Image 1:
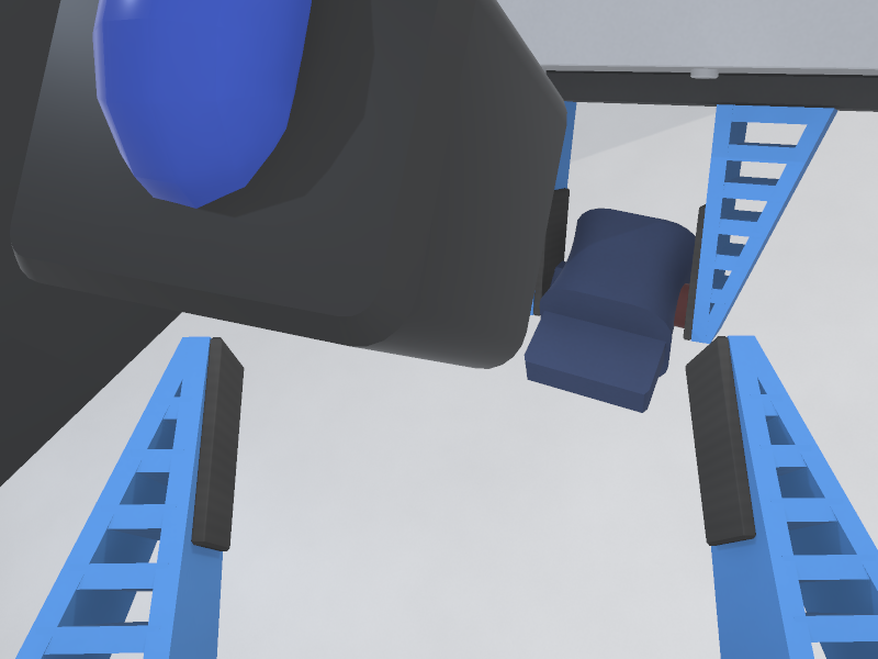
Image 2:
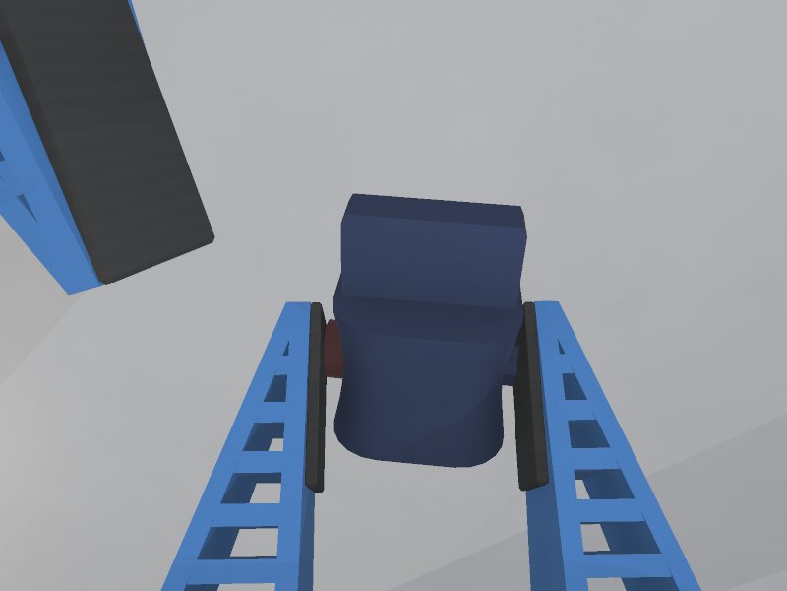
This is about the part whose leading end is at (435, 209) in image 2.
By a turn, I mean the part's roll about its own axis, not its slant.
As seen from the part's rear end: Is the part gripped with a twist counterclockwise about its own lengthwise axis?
yes
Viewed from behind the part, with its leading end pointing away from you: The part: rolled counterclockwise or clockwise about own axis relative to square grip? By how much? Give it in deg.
counterclockwise, 6.6 degrees
